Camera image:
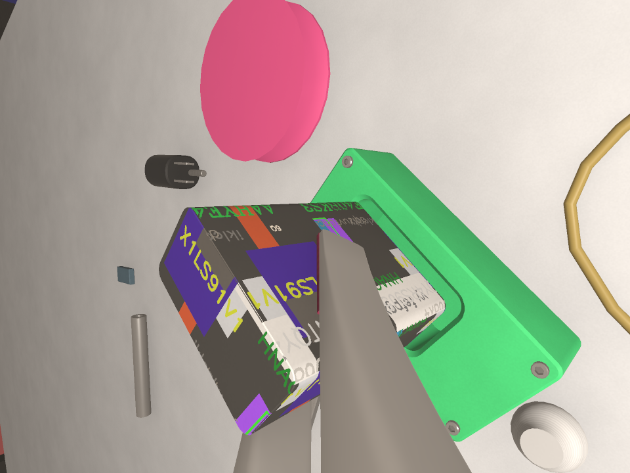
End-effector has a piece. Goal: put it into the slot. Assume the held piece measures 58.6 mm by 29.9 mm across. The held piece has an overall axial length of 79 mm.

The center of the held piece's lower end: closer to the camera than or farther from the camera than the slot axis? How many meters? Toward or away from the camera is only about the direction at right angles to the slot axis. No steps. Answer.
farther, 0.0009 m
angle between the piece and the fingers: 50.1°
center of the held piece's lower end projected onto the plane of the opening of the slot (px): (382, 270)
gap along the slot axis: 0.0042 m
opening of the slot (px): (384, 273)
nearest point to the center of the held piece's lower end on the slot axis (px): (379, 275)
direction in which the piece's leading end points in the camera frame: [0.67, -0.08, 0.74]
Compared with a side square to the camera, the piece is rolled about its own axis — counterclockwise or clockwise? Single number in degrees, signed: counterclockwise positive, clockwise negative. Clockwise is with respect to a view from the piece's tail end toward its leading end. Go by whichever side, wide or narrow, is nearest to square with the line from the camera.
28.1
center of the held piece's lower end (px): (376, 272)
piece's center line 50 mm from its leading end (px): (290, 295)
